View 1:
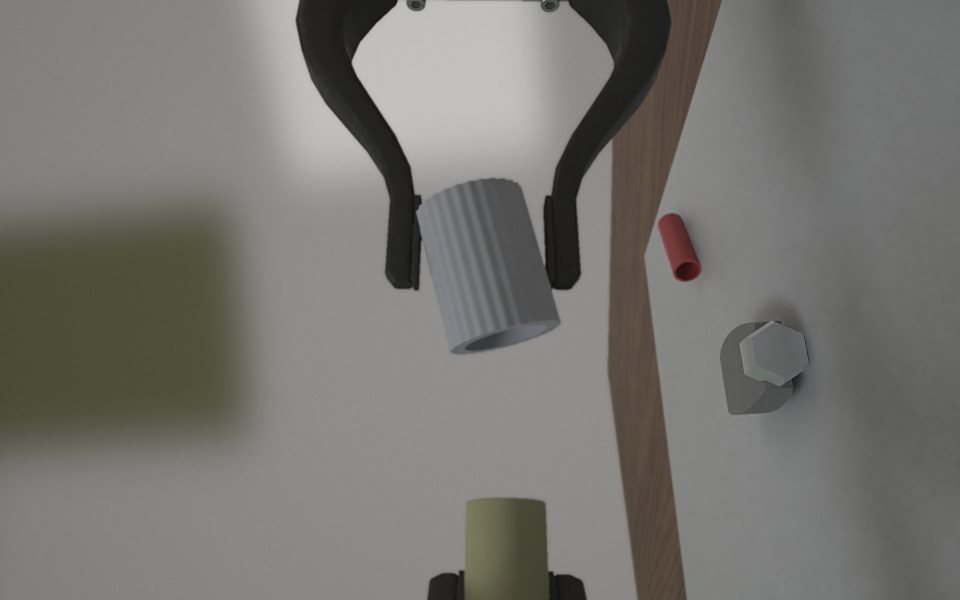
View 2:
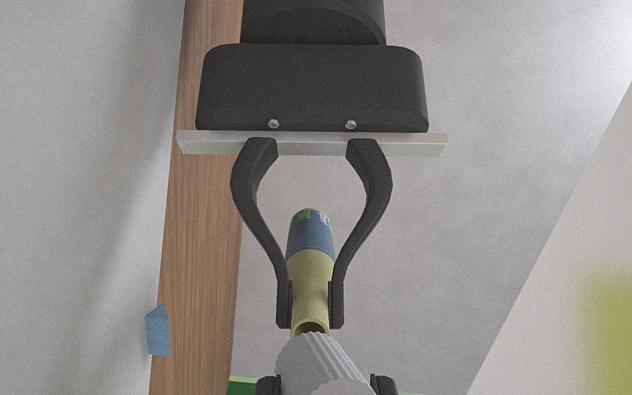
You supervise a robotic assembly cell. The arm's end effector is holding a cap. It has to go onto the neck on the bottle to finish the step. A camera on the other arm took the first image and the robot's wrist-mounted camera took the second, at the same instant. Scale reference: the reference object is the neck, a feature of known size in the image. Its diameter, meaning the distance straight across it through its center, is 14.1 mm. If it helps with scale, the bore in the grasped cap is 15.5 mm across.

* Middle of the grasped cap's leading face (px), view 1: (505,338)
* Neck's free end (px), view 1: (505,502)
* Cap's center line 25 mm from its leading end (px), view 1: (471,213)
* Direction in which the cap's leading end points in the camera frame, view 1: [0.25, 0.94, -0.23]
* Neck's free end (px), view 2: (310,336)
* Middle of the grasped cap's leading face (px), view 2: (309,366)
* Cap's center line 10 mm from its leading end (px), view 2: (319,383)
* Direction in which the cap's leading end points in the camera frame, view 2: [-0.26, -0.09, 0.96]
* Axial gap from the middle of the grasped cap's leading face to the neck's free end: 28 mm
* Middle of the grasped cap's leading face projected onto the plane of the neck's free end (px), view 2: (310,315)
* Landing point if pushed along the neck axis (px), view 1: (507,496)
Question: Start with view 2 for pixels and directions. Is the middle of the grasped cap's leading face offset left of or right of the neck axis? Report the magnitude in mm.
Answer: 0 mm
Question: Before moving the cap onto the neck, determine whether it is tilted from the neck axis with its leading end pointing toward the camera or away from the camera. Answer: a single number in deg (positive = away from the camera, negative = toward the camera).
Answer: +10
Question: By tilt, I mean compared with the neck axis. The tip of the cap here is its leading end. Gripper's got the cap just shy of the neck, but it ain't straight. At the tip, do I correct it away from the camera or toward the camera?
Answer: Toward
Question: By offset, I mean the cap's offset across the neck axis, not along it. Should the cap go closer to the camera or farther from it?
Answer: Farther
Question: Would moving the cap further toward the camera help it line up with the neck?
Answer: No
